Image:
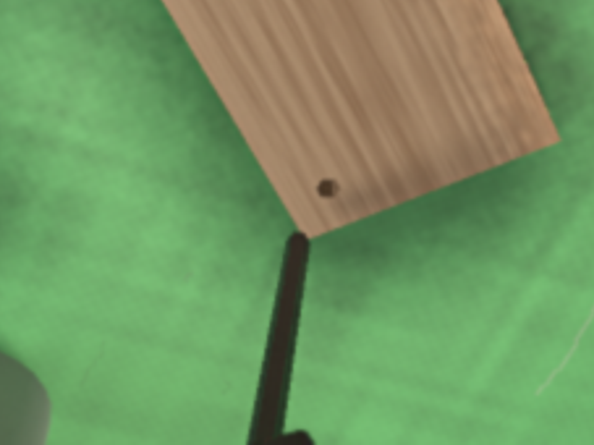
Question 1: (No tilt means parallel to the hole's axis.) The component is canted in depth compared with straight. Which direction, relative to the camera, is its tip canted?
Away from the camera
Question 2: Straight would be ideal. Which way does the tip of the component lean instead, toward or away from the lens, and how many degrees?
Away from the lens, 20°
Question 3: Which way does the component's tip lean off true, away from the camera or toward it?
Away
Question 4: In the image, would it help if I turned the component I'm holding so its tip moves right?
No
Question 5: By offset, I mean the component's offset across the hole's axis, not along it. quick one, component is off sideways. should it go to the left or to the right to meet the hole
to the right
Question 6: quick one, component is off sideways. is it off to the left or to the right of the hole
to the left
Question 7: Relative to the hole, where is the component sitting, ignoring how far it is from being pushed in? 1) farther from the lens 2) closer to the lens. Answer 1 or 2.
1
